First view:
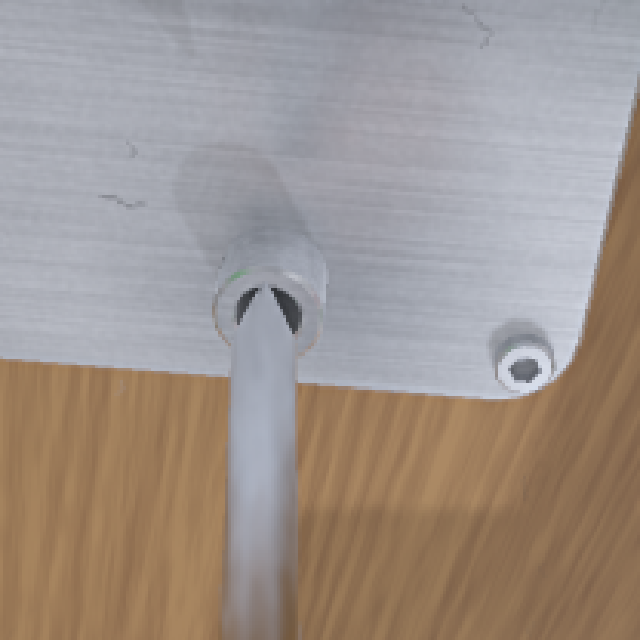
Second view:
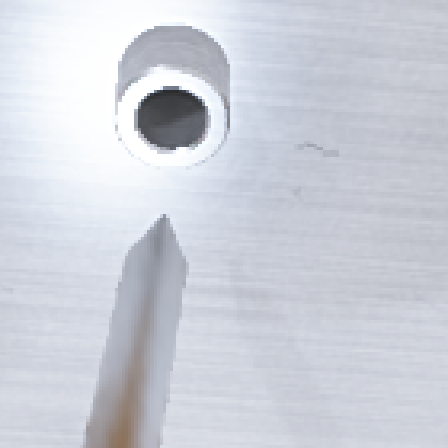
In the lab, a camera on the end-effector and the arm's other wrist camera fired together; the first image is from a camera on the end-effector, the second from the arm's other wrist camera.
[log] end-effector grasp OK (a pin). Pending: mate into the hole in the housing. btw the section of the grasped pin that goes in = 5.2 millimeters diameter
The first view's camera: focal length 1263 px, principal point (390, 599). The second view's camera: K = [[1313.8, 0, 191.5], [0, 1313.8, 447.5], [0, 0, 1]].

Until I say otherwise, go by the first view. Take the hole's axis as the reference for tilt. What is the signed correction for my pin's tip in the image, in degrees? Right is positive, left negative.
5°

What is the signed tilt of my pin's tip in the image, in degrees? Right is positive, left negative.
-5°

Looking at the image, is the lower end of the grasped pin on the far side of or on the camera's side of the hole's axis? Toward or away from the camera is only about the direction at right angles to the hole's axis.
Camera's side

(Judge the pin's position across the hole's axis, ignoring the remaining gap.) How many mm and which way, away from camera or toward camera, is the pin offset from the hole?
6.3 mm toward the camera.

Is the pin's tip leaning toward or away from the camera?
It's leaning toward the camera.

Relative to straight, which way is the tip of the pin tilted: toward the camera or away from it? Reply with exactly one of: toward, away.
toward
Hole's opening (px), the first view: (267, 318)
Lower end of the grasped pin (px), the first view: (264, 286)
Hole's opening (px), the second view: (171, 121)
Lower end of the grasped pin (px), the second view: (164, 218)
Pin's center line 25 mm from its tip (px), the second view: (131, 394)
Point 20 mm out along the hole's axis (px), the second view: (165, 264)
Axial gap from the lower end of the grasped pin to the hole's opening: 5.3 mm
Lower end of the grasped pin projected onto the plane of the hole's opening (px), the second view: (165, 183)
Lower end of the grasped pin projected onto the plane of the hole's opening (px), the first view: (269, 255)

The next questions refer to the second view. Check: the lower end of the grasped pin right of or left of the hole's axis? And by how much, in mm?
Left, 0.3 mm
